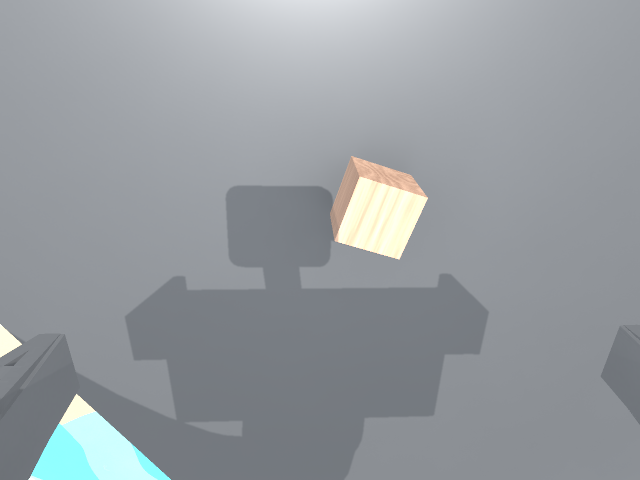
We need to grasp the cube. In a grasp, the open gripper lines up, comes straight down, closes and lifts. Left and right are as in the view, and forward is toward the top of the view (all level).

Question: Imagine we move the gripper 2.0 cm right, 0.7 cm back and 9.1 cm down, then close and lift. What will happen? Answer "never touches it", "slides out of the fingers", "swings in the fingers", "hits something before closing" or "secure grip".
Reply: secure grip
